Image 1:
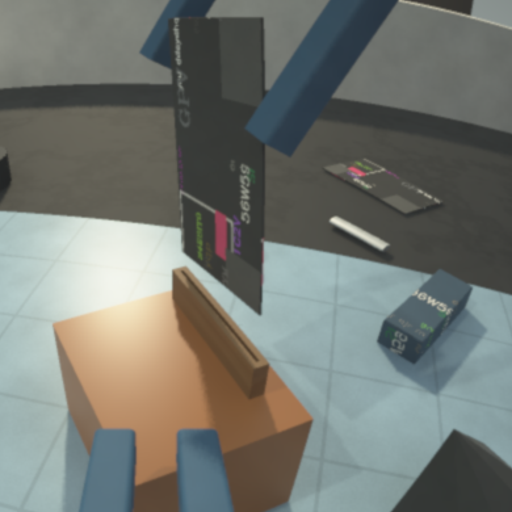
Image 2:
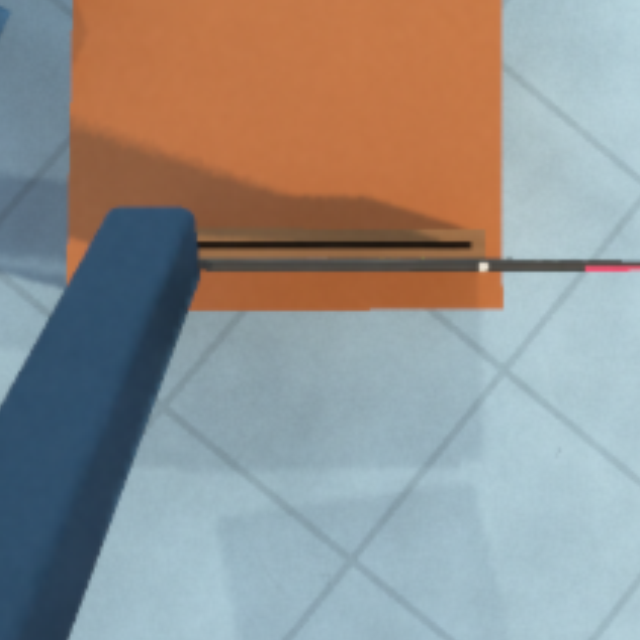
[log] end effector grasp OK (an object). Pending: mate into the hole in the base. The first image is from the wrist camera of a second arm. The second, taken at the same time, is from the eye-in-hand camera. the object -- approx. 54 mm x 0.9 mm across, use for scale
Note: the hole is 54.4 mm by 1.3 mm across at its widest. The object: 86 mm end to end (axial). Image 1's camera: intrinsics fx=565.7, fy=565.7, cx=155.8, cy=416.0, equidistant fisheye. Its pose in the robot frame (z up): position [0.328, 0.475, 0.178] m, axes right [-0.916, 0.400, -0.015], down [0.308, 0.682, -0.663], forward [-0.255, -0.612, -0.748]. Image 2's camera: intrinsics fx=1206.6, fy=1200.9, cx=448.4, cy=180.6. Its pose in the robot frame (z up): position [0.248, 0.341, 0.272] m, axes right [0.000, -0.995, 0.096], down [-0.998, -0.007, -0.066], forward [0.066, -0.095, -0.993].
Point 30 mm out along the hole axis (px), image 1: (221, 234)
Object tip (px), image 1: (217, 280)
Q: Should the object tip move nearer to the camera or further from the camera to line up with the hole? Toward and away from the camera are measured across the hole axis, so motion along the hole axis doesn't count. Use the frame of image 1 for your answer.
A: Nearer
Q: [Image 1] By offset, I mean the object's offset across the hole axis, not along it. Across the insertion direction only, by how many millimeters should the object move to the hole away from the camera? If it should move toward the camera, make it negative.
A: -6.0 mm
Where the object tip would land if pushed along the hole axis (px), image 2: (347, 261)
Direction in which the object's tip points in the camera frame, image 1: [0.07, 0.76, 0.65]
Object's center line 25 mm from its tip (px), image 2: (375, 262)
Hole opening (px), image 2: (316, 245)
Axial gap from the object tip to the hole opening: 8.7 mm
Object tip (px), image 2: (348, 261)
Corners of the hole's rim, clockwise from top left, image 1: (181, 272), (184, 271), (258, 358), (254, 360)
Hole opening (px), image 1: (216, 311)
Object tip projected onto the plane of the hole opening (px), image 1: (216, 300)
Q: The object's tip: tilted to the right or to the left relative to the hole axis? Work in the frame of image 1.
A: Right
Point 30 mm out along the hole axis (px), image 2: (314, 242)
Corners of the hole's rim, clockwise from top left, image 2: (163, 241), (466, 241), (466, 249), (163, 249)
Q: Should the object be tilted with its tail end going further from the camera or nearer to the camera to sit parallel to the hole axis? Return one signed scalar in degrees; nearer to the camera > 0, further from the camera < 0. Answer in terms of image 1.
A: 8
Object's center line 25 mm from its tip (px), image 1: (216, 210)
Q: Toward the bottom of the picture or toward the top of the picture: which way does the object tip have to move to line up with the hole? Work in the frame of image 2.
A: Up
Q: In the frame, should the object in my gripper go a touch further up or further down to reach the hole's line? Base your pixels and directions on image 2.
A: up
